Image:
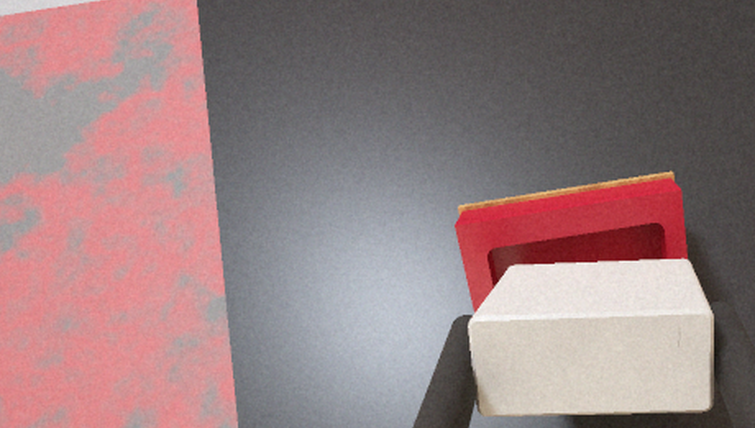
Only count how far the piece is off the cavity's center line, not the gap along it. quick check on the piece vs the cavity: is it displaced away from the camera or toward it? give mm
away from the camera, 4.7 mm
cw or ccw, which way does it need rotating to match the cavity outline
ccw
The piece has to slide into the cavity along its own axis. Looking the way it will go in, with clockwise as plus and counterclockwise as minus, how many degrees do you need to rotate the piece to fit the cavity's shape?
-5.6°
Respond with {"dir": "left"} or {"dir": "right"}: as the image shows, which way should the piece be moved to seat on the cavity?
{"dir": "left"}
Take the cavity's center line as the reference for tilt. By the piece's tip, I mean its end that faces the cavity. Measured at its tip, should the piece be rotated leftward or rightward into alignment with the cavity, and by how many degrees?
Leftward, 4.9°
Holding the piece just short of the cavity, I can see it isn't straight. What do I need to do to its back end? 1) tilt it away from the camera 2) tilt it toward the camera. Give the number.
1
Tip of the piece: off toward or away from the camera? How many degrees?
Away, 5.8°
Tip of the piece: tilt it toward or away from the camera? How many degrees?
Toward, 5.8°
